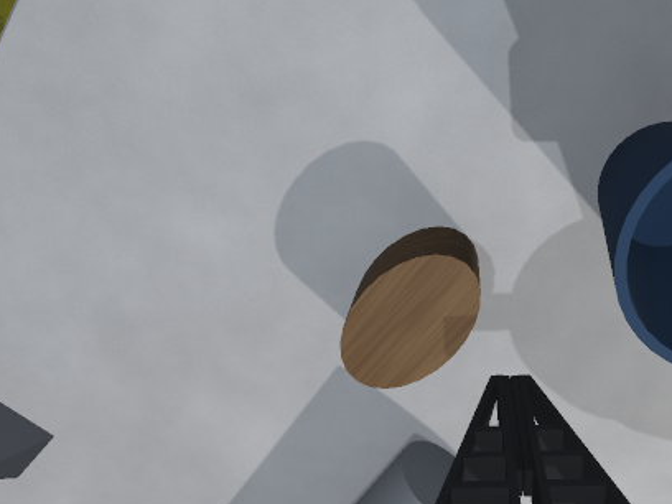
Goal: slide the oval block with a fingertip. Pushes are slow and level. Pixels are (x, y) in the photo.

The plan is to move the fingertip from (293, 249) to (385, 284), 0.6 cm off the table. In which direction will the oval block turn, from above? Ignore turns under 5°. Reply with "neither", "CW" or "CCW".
neither
